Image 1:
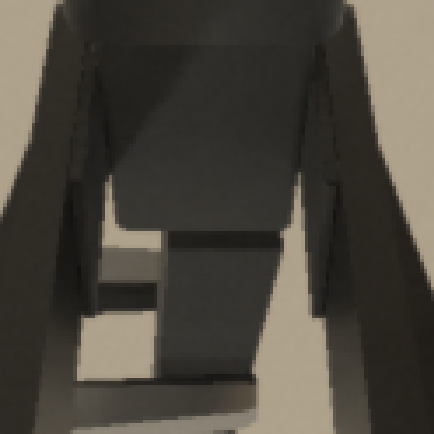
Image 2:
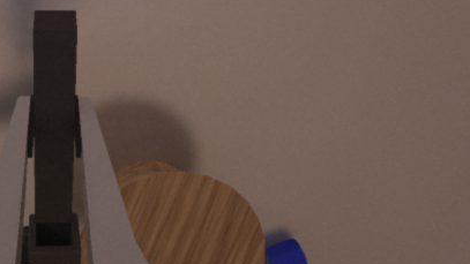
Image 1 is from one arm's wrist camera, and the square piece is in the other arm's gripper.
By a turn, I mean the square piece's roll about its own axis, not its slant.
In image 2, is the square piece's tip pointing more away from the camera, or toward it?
away
